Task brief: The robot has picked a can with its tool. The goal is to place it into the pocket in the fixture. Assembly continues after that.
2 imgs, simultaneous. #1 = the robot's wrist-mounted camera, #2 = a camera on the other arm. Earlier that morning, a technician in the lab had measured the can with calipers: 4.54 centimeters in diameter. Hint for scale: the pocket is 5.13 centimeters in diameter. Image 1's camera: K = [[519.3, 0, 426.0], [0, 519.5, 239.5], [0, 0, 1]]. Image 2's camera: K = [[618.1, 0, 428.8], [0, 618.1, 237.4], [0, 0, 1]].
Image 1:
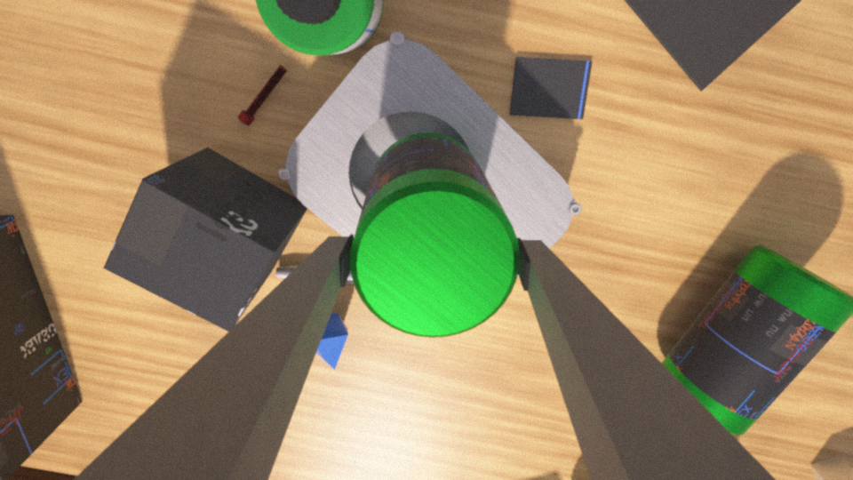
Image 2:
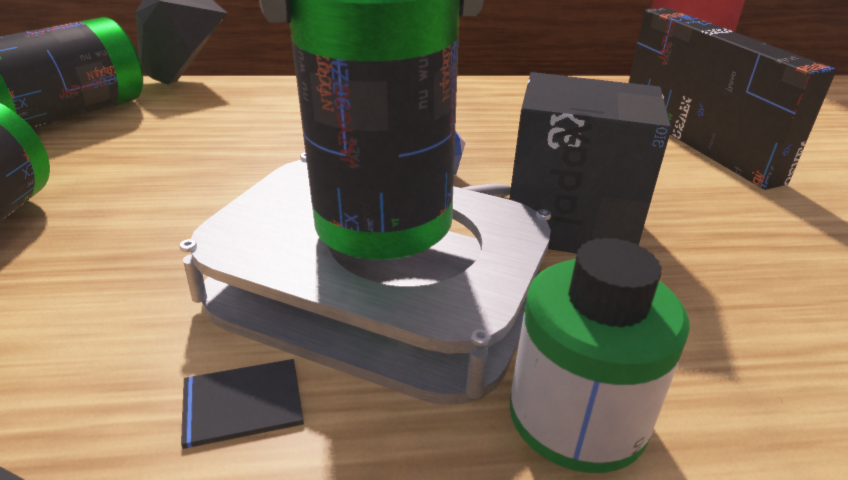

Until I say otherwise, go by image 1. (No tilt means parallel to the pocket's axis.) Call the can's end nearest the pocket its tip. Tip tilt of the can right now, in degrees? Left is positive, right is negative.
+2°
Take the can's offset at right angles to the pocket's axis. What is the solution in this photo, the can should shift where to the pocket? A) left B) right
A
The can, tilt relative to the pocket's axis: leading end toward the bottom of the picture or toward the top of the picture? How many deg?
0 degrees
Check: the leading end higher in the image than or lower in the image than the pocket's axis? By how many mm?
4.2 mm lower
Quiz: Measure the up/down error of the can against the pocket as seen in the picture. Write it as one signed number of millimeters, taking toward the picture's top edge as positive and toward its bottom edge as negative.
-4.2 mm
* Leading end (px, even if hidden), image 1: [426, 188]
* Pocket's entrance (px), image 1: [411, 175]
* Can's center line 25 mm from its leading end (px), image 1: [428, 207]
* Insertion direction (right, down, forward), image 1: [0.01, -0.36, 0.93]
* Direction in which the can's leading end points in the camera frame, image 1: [-0.03, -0.36, 0.93]
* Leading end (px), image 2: [383, 222]
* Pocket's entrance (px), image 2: [405, 237]
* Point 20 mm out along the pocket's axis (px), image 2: [406, 185]
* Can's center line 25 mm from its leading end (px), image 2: [380, 155]
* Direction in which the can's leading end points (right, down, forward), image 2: [-0.01, 0.82, 0.57]
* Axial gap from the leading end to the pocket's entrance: 4.4 mm
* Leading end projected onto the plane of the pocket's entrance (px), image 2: [383, 233]
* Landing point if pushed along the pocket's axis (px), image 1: [426, 185]
